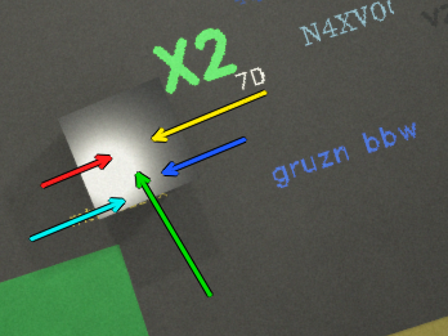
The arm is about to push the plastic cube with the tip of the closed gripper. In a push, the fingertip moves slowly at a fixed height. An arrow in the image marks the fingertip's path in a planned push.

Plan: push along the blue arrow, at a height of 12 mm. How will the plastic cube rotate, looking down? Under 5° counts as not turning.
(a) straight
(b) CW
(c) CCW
b
